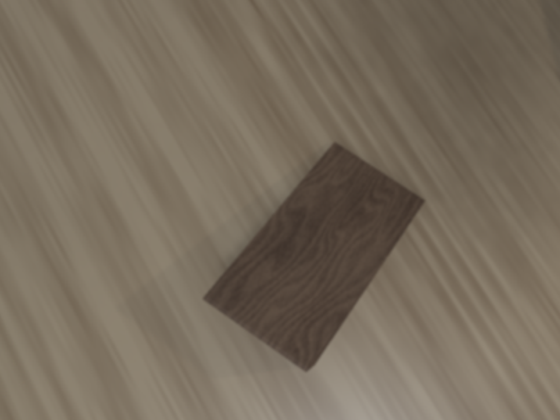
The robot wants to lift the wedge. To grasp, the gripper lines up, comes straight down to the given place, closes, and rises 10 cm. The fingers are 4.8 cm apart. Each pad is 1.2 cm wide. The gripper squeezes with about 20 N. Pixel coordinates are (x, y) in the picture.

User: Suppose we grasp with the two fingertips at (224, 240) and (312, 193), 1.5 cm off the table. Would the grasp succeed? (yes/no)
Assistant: no
